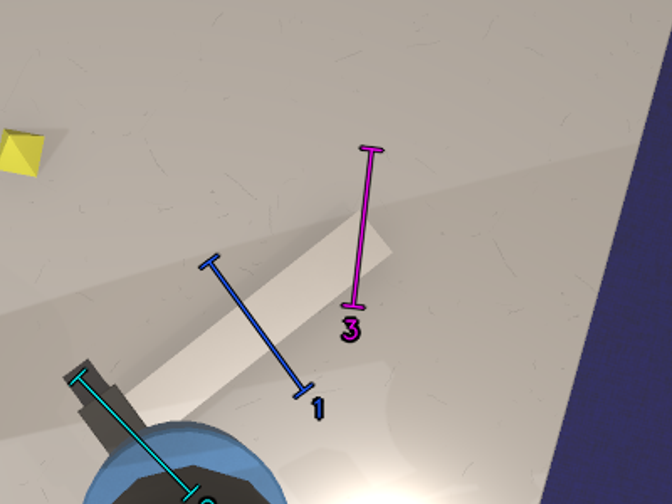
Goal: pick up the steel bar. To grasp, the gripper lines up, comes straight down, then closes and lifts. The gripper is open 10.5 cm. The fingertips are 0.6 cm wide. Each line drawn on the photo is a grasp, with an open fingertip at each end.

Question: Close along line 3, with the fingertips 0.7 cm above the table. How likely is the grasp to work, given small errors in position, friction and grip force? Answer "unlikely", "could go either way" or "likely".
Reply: unlikely
